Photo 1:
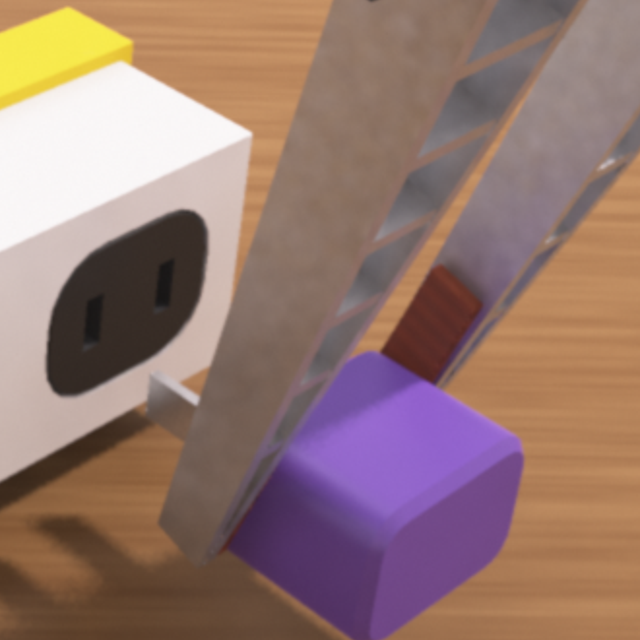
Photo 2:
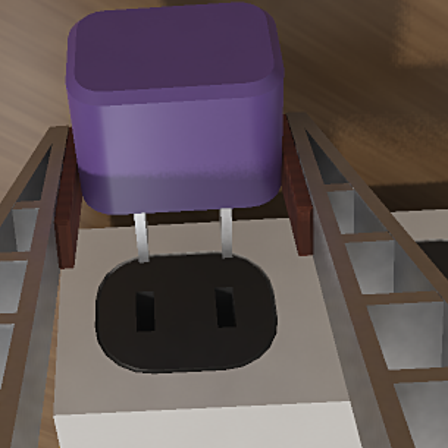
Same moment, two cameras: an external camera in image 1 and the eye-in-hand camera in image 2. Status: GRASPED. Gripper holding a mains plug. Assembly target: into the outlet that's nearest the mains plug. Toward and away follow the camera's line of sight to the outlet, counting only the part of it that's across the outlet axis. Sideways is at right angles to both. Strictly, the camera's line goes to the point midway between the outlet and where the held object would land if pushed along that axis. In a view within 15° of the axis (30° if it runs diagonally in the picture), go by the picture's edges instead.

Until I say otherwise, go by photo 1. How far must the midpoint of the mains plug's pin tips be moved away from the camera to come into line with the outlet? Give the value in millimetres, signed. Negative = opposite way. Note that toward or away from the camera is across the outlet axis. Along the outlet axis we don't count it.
-2
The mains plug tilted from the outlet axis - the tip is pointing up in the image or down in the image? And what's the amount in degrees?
0°
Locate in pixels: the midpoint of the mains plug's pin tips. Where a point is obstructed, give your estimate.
(185, 371)
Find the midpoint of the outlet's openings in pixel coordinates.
(129, 304)
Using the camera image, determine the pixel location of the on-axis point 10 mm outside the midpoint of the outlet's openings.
(187, 341)
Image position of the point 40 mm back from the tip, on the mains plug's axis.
(445, 543)
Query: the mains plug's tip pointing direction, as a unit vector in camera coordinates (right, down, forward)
[-0.67, -0.40, 0.63]
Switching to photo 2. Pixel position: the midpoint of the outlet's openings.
(185, 309)
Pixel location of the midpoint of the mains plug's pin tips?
(184, 245)
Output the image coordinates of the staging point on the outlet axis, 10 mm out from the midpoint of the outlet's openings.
(182, 268)
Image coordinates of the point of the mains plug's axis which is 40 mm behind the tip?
(172, 47)
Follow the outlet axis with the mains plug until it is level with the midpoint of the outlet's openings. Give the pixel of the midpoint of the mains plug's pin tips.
(187, 289)
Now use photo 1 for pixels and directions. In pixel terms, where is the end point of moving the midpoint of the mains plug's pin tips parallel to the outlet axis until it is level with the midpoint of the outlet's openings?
(123, 330)
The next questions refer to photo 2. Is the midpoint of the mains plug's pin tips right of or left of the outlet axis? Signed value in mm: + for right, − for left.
1
